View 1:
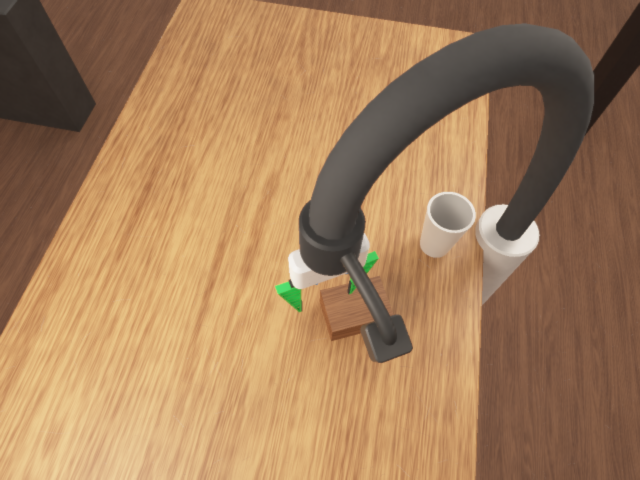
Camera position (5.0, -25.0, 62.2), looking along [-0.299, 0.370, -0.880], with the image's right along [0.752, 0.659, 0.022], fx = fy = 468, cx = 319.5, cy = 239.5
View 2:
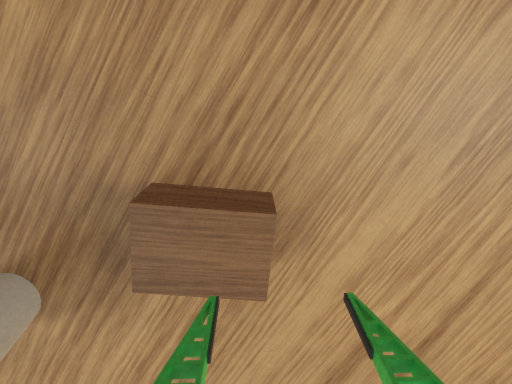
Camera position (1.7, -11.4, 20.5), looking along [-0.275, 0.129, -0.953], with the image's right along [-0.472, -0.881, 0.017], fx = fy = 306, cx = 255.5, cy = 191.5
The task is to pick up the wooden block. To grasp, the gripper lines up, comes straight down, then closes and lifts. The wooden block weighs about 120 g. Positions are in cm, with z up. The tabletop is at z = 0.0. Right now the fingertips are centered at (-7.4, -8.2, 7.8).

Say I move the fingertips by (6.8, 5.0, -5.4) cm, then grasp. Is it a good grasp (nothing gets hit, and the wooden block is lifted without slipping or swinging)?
No
